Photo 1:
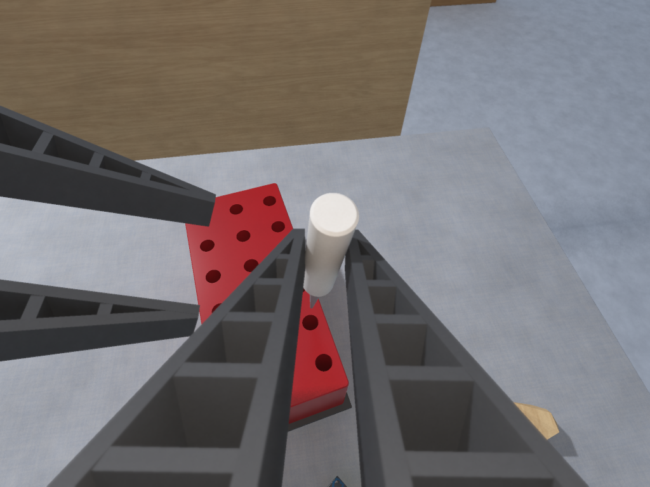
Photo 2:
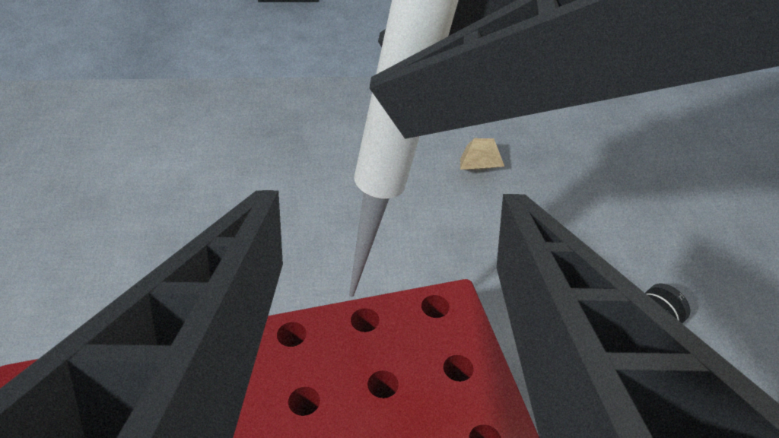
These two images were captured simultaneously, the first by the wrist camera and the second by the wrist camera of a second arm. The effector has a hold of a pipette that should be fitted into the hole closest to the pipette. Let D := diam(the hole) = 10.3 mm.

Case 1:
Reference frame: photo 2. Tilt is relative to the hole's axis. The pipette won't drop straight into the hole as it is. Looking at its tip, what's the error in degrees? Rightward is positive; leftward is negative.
-10°
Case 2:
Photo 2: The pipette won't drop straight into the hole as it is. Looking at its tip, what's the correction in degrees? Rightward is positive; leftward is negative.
+10°
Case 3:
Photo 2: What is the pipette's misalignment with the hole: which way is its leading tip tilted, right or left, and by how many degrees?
Left, 10 degrees
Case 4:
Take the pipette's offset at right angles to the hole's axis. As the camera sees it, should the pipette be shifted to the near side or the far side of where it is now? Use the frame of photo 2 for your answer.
the near side
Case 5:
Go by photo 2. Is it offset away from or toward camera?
Away
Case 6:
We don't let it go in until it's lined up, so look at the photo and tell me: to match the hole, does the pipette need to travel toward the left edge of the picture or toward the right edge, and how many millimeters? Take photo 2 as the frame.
Toward the right edge, 5 mm
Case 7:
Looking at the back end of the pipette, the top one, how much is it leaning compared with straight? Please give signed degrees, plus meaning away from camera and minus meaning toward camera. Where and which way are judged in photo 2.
+4°
